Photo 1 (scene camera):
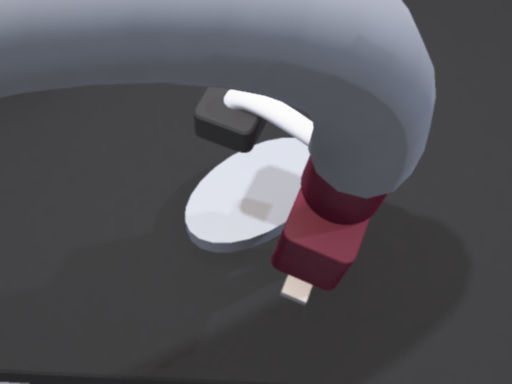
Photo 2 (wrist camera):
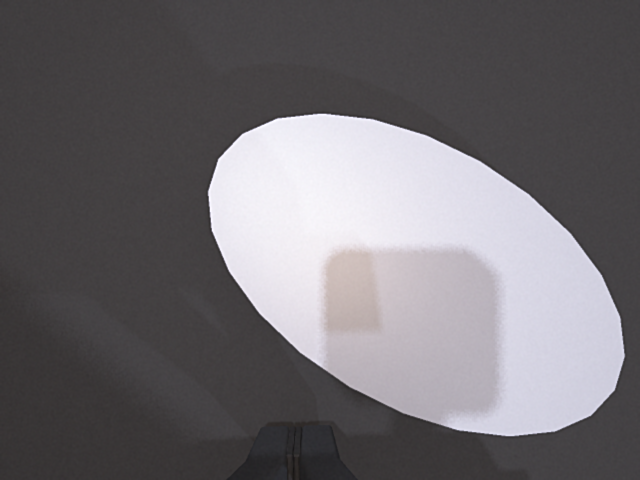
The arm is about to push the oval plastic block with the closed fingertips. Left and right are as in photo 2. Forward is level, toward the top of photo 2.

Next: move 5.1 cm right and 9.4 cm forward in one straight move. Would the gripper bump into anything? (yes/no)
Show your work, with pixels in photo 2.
Path of the gripper's tip: (296, 445) to (455, 151)
Height above the table: 0.5 cm to 0.5 cm
After 1.8 cm, a finger hits the oval plastic block at (356, 377).
Answer: yes
